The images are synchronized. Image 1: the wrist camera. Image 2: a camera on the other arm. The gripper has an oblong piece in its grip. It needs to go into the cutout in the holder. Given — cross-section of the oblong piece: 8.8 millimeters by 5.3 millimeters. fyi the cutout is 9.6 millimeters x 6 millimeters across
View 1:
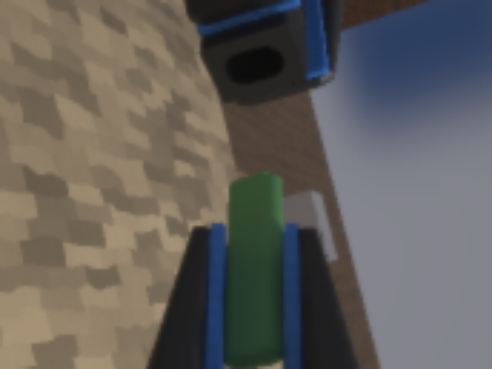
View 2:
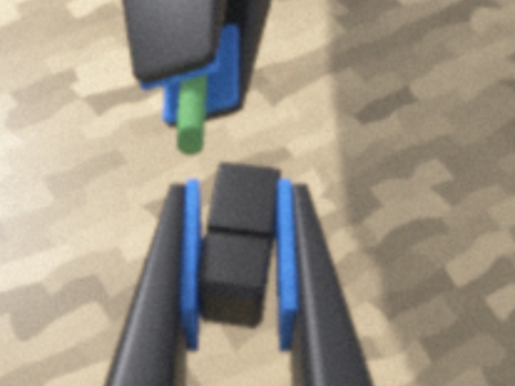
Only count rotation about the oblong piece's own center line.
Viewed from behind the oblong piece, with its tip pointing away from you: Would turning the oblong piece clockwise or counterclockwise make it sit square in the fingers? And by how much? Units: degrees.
clockwise, 27°
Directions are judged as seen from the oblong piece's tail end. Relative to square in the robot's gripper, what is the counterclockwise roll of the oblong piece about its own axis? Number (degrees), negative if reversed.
27
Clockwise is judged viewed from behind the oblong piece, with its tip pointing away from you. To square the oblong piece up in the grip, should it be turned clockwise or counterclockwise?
clockwise
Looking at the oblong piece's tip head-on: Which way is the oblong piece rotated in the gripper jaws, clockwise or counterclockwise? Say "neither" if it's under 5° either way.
clockwise
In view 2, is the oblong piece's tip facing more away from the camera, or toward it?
toward
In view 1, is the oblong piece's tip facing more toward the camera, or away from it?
away
